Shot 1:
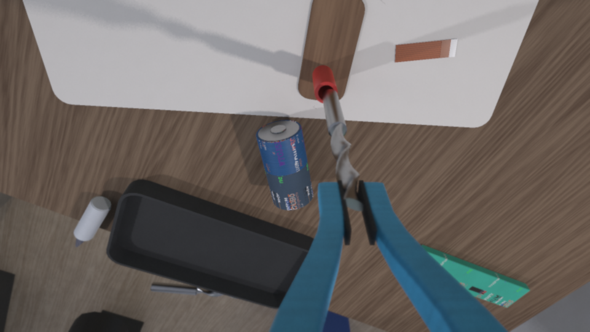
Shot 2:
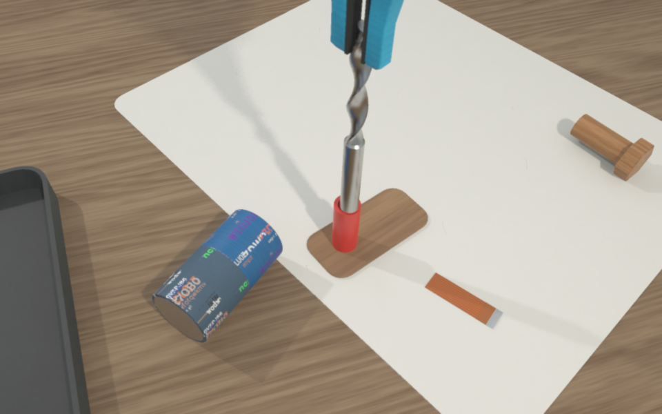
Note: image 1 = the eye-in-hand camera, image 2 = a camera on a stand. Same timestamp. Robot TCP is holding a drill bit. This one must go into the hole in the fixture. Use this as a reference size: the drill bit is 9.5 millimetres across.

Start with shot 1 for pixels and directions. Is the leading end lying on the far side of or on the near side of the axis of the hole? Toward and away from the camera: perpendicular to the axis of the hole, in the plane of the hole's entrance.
far side
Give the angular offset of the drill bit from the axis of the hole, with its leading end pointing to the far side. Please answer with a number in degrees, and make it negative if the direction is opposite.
0
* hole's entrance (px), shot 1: [326, 92]
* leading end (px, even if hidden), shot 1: [329, 95]
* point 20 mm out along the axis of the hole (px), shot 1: [328, 106]
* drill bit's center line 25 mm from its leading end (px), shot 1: [333, 113]
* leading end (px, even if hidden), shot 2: [349, 206]
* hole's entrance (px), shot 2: [347, 204]
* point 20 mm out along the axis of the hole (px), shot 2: [349, 178]
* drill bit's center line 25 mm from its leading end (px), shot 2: [351, 173]
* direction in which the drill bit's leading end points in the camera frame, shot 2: [-0.02, 0.62, 0.79]
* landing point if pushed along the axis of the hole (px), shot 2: [348, 208]
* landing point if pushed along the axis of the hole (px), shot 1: [329, 95]
